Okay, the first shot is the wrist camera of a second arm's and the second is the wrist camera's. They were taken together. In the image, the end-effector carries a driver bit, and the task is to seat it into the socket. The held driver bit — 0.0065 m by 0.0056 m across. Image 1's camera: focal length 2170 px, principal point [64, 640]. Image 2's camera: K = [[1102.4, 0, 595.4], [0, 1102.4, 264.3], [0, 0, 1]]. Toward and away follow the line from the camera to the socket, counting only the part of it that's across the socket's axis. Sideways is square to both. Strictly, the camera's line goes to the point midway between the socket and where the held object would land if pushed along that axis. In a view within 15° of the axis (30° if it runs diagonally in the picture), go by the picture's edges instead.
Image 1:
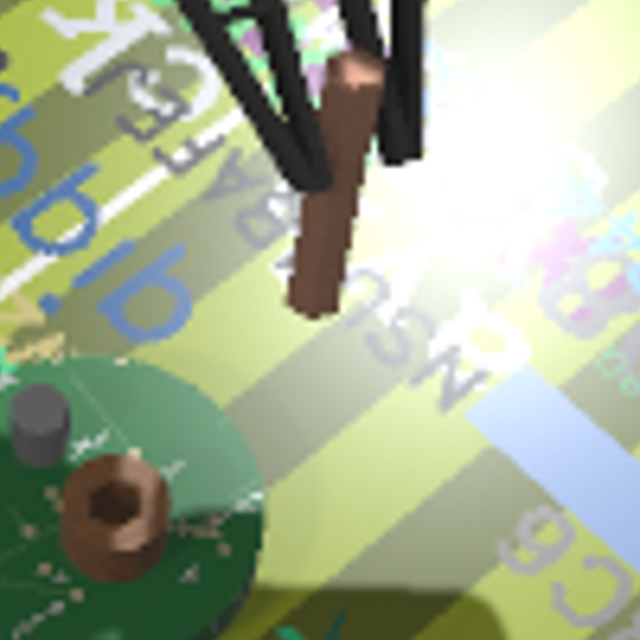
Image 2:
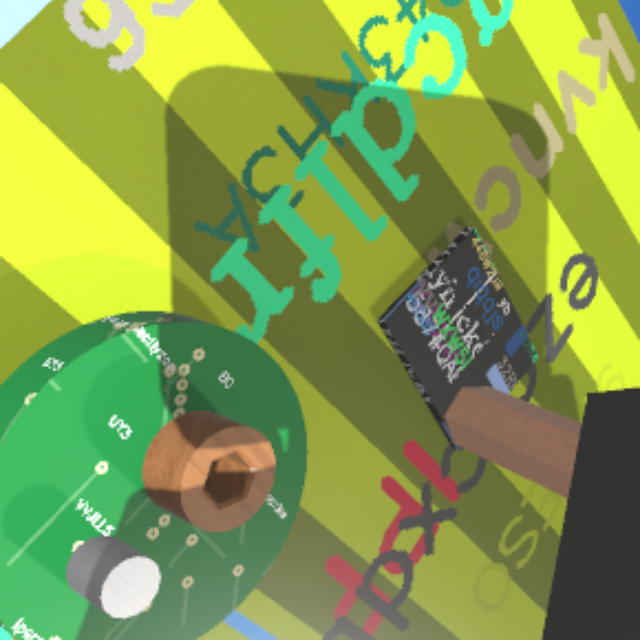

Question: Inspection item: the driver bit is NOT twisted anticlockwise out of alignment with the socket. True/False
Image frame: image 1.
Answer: True

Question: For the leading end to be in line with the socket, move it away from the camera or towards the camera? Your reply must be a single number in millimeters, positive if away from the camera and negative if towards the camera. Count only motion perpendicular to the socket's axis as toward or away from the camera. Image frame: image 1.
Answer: -3.2

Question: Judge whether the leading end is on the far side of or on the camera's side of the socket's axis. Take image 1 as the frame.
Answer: Far side

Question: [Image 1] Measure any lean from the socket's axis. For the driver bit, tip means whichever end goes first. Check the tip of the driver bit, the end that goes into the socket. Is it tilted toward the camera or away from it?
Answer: Toward the camera
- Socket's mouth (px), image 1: [116, 502]
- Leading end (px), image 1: [312, 301]
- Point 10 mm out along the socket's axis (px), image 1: [118, 462]
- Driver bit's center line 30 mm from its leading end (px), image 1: [353, 76]
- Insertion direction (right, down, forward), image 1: [0.00, 0.42, 0.91]
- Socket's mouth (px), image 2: [229, 479]
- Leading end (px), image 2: [469, 413]
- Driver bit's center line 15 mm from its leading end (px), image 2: [564, 455]
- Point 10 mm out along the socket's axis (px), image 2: [277, 501]
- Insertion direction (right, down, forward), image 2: [-0.78, -0.15, 0.61]
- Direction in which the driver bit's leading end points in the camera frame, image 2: [-0.64, -0.14, 0.75]
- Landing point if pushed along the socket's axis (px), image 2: [217, 330]
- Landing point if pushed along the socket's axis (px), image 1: [274, 497]
